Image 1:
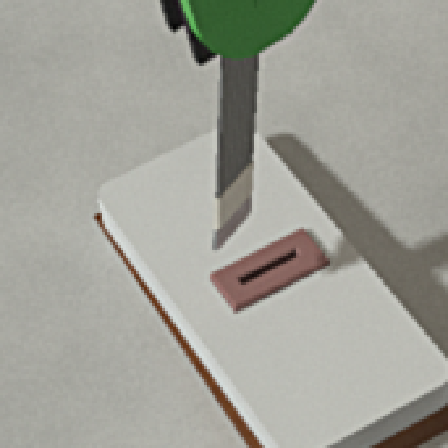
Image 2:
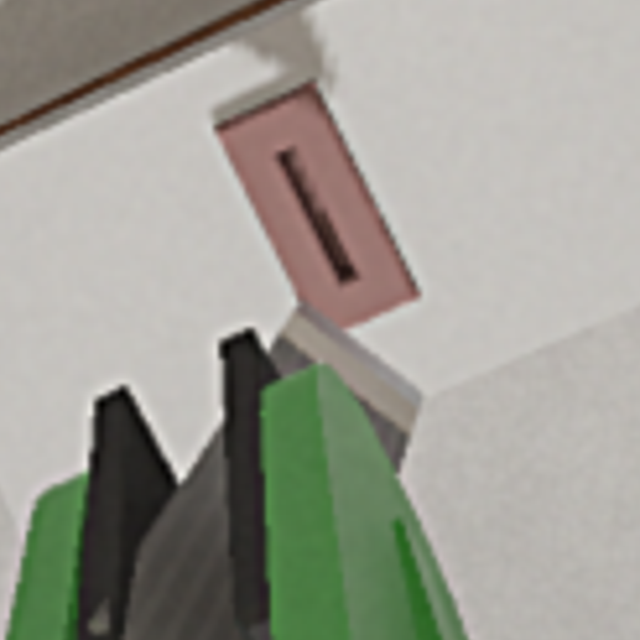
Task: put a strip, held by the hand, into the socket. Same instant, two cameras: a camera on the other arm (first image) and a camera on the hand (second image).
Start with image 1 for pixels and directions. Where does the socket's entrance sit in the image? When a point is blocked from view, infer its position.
(269, 265)
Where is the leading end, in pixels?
(231, 231)
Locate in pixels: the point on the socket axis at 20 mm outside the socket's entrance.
(262, 176)
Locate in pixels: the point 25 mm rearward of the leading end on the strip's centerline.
(238, 90)
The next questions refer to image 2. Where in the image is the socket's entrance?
(316, 214)
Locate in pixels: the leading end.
(359, 349)
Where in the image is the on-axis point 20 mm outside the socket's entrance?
(308, 307)
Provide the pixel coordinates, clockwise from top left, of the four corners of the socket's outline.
(275, 154), (292, 146), (357, 276), (339, 283)
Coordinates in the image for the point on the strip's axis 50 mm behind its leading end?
(231, 625)
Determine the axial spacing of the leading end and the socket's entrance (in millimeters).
12.5 mm
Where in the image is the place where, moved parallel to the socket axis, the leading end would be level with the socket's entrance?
(359, 287)
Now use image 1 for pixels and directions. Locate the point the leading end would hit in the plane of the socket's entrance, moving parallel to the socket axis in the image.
(237, 284)
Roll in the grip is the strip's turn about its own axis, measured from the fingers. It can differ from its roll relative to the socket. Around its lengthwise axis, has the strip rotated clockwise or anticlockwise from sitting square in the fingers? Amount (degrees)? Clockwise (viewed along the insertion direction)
anticlockwise, 29 degrees
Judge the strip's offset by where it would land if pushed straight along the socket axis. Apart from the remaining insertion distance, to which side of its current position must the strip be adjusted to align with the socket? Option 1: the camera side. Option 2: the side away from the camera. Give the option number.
2
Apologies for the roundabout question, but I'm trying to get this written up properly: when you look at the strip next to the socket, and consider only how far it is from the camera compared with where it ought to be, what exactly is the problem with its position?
It's too close to the camera
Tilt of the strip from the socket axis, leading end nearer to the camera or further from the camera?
nearer
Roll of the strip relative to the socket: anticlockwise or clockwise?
anticlockwise
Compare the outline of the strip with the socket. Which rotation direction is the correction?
Clockwise
